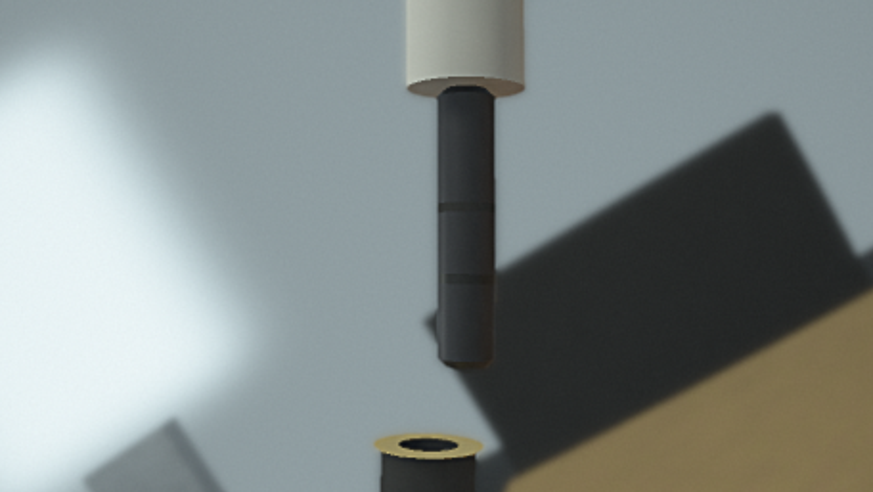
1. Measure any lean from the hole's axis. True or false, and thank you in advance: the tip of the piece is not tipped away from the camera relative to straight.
True

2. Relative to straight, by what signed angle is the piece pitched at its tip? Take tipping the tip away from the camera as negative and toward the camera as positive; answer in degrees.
+3°

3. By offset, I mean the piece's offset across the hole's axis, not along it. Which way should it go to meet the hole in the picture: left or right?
Left

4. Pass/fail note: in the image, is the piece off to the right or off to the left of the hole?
Off to the right

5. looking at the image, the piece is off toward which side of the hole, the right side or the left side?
the right side
